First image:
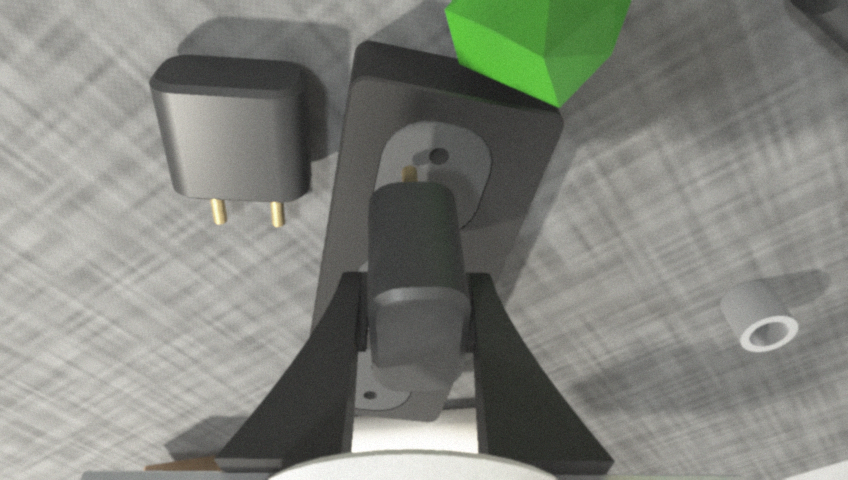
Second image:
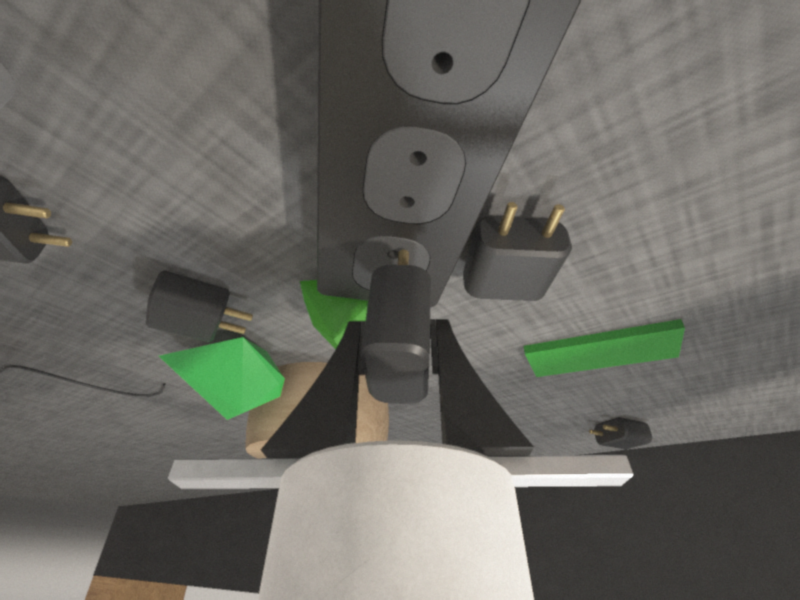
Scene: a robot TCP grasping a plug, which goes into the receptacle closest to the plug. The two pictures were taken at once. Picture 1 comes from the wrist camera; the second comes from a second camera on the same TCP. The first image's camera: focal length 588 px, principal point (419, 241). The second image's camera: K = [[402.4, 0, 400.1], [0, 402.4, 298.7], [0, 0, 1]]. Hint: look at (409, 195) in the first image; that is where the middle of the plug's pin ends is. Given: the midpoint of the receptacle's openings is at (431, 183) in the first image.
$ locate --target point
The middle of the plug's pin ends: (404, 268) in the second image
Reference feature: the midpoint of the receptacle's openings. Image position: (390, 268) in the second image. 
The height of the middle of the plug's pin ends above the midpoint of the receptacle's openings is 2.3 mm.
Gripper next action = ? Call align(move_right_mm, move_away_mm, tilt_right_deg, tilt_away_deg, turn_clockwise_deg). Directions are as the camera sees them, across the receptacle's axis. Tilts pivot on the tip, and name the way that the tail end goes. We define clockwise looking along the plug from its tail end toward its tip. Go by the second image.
align(-6.3, 3.1, 2, 6, 12)
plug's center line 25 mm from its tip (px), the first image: (413, 258)
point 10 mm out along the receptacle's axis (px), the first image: (432, 203)
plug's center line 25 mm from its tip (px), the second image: (401, 314)
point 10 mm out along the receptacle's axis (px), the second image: (389, 286)
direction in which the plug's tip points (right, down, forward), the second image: [0.06, -0.77, 0.63]
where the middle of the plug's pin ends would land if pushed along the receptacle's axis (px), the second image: (404, 264)
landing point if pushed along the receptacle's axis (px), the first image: (409, 191)
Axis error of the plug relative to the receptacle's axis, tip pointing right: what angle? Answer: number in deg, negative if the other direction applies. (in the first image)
-1
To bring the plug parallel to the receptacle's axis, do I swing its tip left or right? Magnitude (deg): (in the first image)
1° right
